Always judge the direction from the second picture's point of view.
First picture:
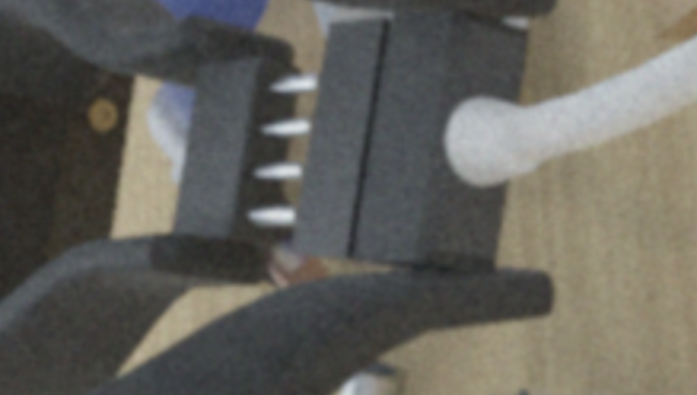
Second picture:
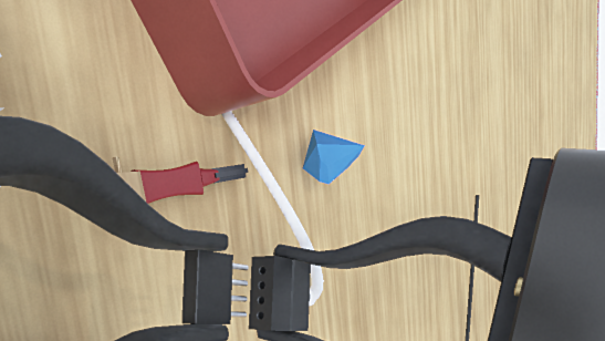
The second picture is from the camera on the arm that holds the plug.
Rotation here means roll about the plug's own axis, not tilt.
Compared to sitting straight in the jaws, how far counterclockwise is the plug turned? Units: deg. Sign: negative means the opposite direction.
0
